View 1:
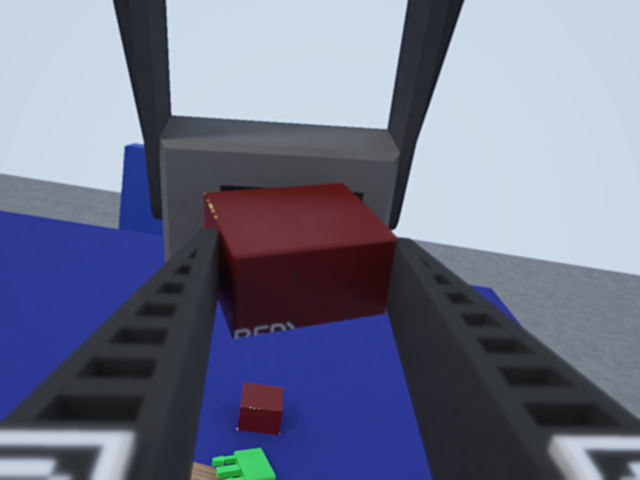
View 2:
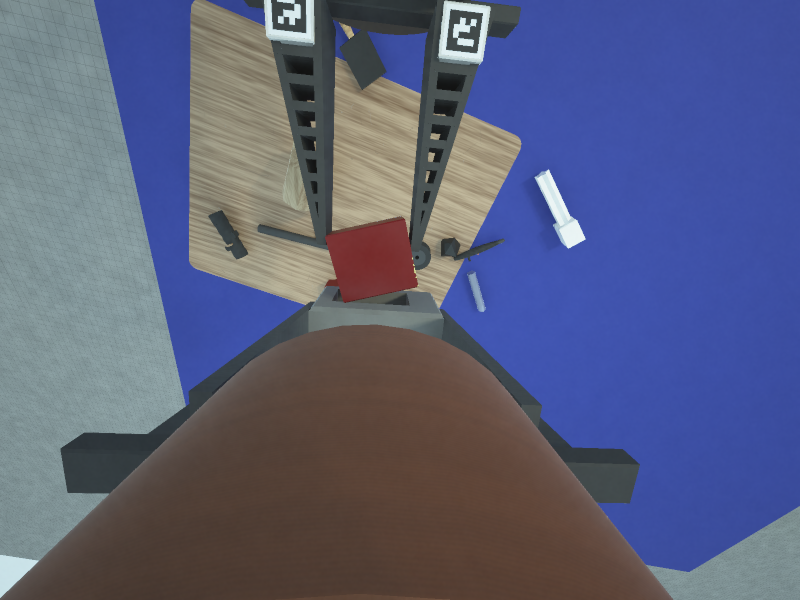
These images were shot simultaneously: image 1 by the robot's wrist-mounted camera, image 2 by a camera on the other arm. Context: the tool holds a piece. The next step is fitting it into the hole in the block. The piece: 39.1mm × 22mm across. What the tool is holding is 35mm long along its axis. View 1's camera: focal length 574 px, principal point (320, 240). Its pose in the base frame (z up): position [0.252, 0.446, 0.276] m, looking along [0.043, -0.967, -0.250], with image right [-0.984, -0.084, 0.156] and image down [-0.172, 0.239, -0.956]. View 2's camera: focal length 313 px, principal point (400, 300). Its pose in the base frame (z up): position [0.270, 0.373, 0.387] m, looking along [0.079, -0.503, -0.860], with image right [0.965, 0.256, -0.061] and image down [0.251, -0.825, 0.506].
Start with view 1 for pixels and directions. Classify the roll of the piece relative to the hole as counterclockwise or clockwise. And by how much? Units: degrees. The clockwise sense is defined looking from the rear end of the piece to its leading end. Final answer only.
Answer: counterclockwise, 0.6 degrees

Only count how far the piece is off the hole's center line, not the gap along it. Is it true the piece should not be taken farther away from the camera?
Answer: No

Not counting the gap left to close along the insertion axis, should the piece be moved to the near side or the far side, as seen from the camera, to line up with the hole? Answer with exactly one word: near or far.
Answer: far

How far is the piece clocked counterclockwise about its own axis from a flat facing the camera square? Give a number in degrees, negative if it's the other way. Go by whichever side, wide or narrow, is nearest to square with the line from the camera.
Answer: -31.2

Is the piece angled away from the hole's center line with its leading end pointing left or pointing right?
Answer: left

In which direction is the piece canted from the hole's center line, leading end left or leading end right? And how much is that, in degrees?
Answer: left, 16.5 degrees

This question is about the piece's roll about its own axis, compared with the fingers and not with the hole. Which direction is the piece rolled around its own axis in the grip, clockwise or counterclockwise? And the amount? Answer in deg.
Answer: counterclockwise, 0.8 degrees

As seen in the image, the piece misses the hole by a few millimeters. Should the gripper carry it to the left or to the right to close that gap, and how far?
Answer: To the right, 4.5 mm
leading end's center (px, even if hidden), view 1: (274, 223)
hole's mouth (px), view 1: (290, 225)
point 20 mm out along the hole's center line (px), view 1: (291, 261)
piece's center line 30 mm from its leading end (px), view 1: (309, 277)
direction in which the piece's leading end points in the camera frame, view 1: [-0.35, -0.46, 0.82]
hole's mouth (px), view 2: (371, 296)
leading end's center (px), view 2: (381, 289)
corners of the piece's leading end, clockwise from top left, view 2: (348, 291), (413, 277), (417, 287), (345, 302)
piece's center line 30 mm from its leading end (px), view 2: (368, 234)
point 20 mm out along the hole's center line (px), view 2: (373, 261)
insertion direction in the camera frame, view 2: [-0.08, 0.95, 0.30]
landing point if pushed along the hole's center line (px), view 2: (380, 299)
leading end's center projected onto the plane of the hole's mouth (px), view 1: (274, 214)
